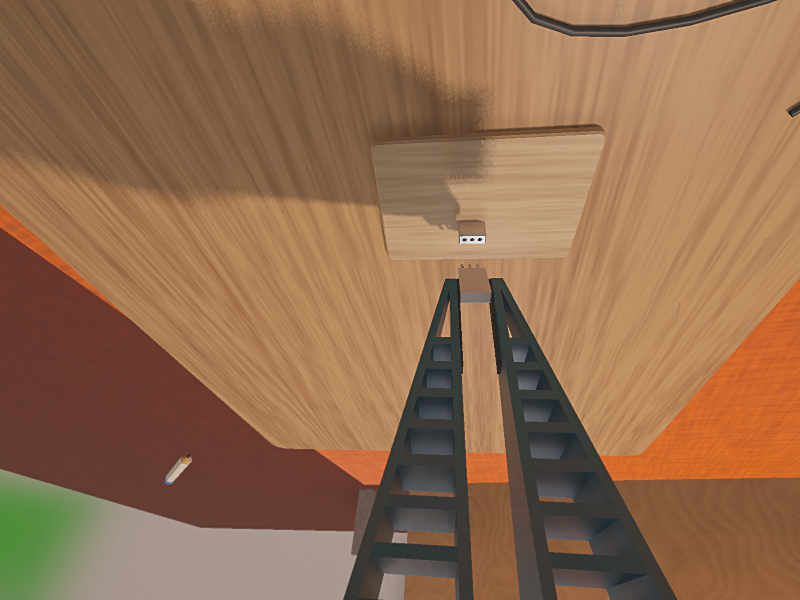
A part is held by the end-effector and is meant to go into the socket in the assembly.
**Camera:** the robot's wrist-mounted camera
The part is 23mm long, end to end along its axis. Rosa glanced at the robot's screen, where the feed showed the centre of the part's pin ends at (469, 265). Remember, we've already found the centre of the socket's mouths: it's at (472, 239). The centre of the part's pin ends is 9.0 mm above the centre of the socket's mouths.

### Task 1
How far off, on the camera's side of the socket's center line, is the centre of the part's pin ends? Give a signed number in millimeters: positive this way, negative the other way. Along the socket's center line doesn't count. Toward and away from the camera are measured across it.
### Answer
-3.2

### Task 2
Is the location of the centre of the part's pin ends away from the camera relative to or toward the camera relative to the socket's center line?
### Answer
Away

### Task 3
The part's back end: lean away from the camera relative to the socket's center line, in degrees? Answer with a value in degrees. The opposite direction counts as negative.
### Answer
-22

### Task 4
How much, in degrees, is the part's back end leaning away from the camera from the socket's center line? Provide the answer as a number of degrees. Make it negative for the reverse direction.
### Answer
-22
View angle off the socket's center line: 41°

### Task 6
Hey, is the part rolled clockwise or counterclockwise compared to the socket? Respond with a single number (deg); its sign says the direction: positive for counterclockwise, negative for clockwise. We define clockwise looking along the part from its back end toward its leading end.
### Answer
0
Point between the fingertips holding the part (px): (473, 283)
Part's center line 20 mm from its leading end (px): (474, 292)

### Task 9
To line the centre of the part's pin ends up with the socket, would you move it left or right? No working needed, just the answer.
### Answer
Right

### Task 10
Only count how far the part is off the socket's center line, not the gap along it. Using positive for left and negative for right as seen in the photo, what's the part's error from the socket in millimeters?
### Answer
+1.3 mm
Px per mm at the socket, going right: 3.0
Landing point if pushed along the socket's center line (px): (468, 247)
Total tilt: 22°
